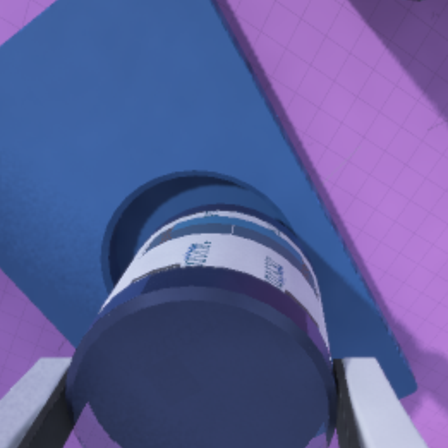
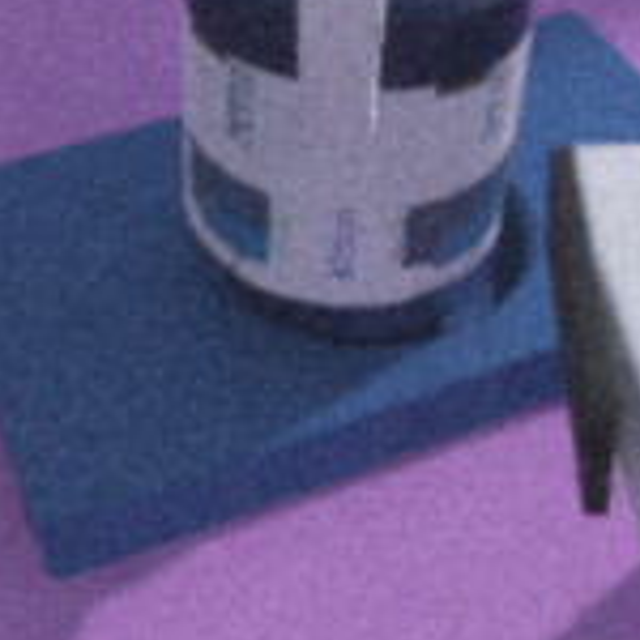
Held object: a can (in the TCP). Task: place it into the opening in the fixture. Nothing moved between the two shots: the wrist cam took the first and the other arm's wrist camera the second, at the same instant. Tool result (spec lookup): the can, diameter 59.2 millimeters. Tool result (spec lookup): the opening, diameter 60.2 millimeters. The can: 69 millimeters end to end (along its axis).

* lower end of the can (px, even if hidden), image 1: (225, 296)
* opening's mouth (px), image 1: (203, 274)
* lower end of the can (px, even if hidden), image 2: (341, 238)
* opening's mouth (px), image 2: (376, 231)
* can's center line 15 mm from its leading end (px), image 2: (346, 177)
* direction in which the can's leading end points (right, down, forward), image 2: [-0.09, 0.75, 0.65]
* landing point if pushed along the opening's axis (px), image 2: (342, 253)
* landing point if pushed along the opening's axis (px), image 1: (226, 291)

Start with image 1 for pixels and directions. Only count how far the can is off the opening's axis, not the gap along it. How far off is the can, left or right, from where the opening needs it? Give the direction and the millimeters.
8 mm right

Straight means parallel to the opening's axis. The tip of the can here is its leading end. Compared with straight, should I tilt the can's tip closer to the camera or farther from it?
Closer to the camera.

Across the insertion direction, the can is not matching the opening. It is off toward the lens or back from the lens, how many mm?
Back from the lens, 4 mm.

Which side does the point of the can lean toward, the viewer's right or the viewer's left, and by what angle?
The viewer's right, 2°

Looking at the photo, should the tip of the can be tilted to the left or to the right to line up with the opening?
To the left.

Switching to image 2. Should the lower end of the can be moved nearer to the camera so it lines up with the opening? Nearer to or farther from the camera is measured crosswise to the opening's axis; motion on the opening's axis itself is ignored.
no

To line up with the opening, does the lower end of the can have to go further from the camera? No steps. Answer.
yes
